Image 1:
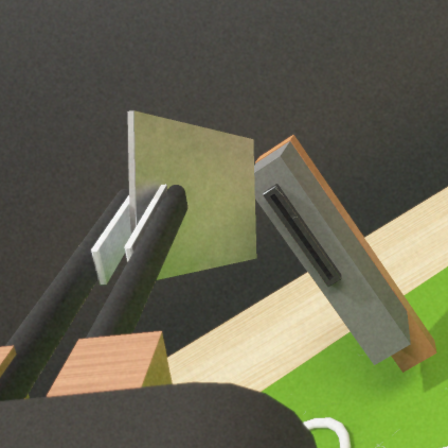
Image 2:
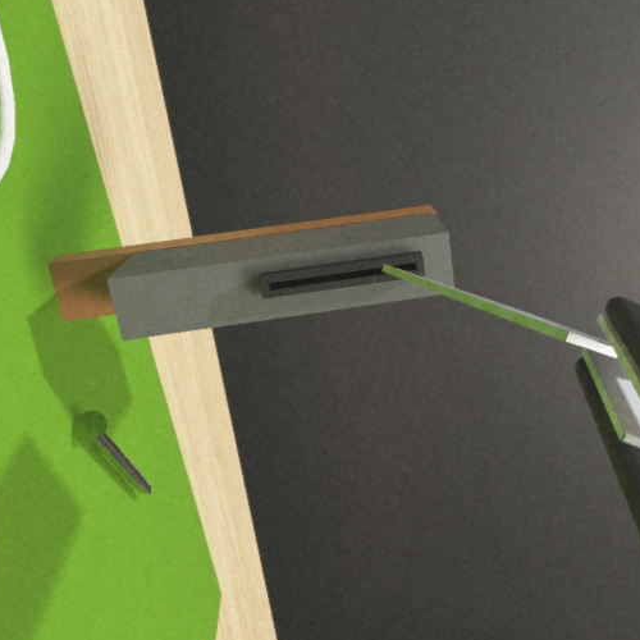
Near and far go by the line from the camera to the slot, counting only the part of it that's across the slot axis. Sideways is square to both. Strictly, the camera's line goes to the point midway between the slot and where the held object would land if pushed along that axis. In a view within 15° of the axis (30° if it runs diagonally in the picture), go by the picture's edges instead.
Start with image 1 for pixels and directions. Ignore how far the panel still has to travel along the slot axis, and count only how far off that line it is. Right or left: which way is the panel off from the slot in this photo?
It's off to the left.
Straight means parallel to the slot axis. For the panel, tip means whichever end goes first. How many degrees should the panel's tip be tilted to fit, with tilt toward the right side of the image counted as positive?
-18°
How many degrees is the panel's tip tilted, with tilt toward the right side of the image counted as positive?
18°
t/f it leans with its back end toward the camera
true
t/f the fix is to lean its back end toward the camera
false
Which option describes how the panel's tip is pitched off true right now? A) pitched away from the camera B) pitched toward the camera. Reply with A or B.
A
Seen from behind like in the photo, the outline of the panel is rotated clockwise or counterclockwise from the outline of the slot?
clockwise
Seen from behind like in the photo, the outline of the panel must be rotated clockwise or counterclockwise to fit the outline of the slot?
counterclockwise
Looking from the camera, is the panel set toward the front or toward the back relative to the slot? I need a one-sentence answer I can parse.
It is set toward the front.
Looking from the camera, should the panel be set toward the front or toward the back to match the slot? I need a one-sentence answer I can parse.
It should be set toward the back.
